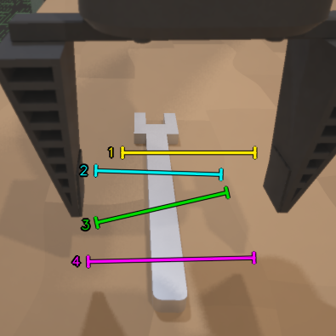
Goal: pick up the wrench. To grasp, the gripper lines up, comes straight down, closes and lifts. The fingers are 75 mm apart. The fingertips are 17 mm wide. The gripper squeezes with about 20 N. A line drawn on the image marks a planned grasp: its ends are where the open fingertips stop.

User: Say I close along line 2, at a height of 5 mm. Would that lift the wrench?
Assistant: Yes
